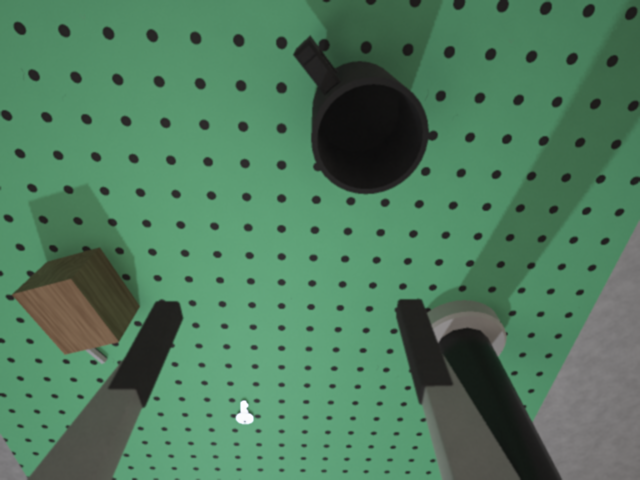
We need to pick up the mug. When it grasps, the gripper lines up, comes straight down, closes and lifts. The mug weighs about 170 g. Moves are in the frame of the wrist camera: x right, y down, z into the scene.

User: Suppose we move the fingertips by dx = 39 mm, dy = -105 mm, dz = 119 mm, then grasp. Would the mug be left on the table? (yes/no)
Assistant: no

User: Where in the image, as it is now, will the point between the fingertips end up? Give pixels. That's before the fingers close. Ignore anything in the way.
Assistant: [362, 120]
